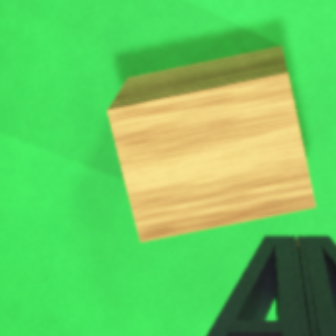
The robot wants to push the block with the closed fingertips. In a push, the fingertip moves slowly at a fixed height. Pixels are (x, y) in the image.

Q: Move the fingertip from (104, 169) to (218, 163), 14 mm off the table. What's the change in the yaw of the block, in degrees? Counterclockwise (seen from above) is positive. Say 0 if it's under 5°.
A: 30
